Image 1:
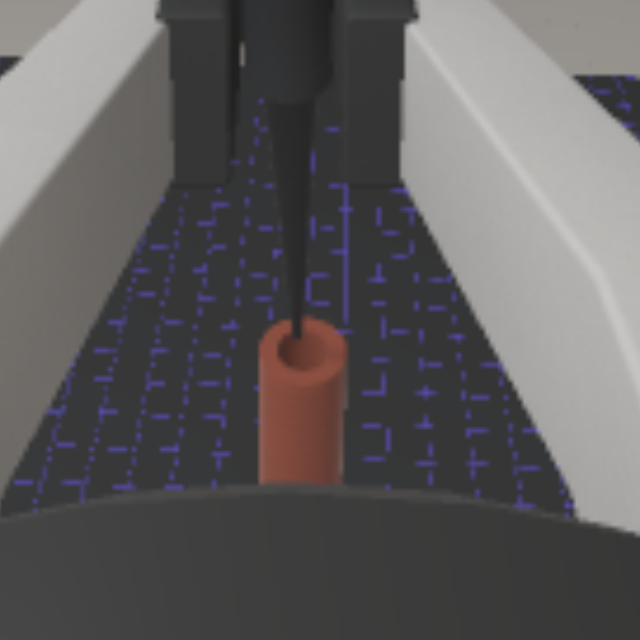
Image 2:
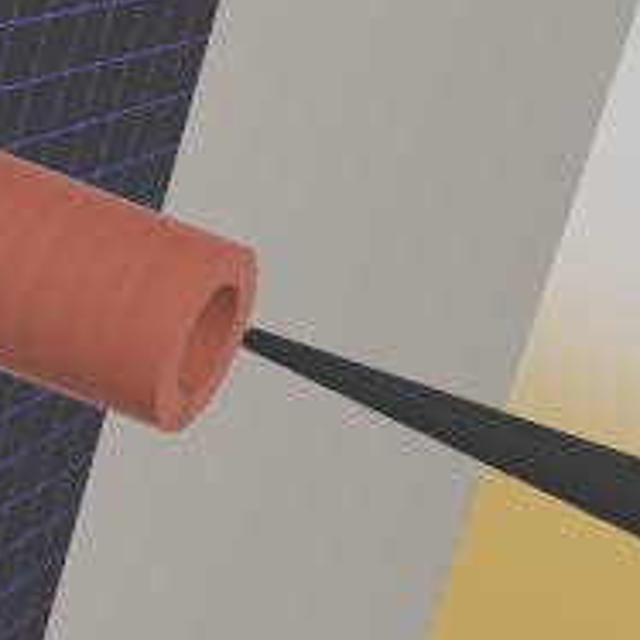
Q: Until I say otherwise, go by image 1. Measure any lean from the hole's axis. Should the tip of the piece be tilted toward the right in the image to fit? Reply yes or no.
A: no
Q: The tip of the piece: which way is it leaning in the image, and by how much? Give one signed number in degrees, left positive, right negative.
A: -2°
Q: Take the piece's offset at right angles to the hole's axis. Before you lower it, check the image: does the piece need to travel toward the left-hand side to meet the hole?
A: No
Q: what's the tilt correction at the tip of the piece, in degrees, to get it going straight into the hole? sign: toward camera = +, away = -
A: +8°
